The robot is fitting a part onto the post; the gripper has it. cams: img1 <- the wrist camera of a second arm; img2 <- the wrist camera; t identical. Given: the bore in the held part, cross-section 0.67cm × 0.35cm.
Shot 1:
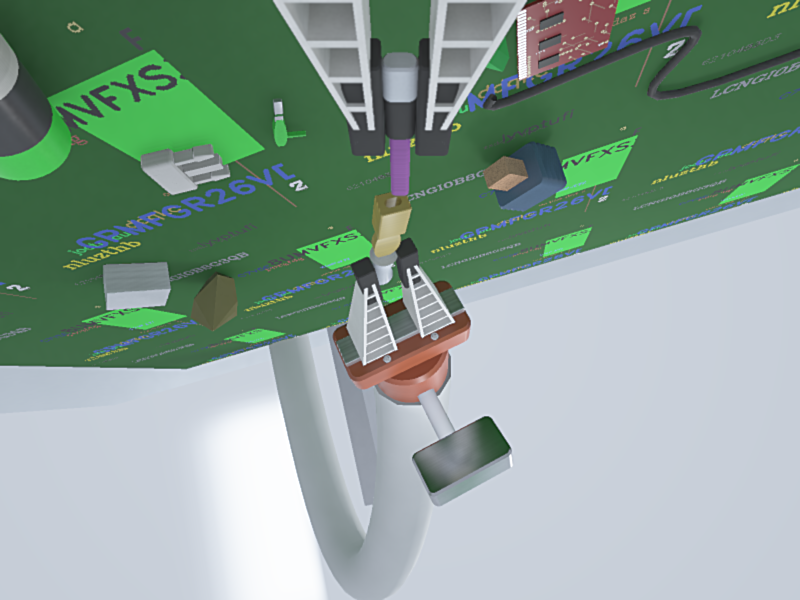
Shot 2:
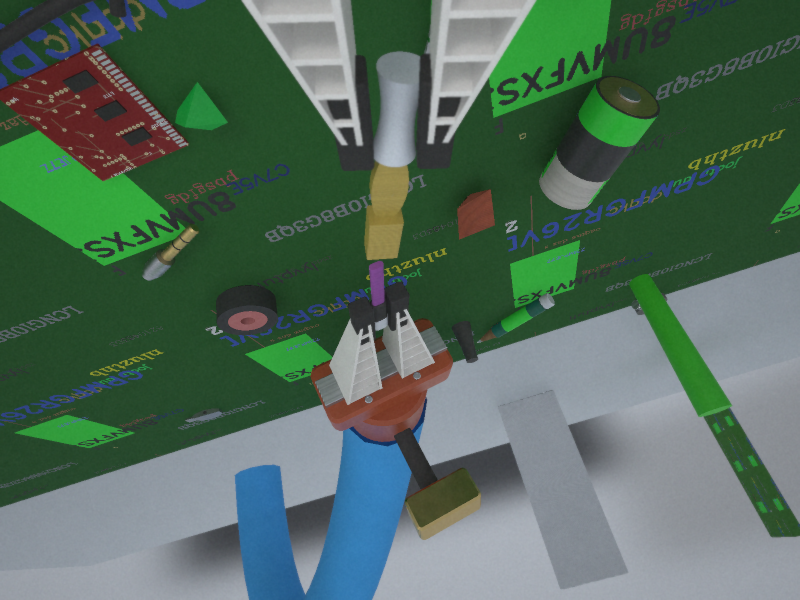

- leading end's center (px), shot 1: [393, 202]
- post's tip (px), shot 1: [399, 191]
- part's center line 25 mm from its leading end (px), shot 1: [387, 230]
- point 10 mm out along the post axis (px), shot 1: [399, 205]
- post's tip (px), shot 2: [376, 265]
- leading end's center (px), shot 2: [380, 249]
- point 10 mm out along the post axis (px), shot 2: [375, 252]
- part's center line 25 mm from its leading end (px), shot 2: [386, 208]
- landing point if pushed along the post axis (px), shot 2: [381, 261]
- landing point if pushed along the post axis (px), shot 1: [392, 190]
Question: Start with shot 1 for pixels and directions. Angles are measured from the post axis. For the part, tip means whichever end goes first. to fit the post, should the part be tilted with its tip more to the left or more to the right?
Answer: left
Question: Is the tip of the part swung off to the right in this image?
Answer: Yes.
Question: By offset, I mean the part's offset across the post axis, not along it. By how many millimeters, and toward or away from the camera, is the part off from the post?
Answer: 0.7 mm away from the camera.
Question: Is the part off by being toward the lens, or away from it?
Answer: Away from the lens, 0.7 mm.
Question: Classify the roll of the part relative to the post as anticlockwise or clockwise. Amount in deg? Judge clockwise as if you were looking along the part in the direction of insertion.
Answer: clockwise, 18°
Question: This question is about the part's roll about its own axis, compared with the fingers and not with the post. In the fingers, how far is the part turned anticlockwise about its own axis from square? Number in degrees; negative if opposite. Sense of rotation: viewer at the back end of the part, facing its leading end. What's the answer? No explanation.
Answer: 8
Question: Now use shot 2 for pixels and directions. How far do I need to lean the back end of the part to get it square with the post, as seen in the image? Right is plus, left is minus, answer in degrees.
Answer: -5°
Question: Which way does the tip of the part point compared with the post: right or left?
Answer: Left
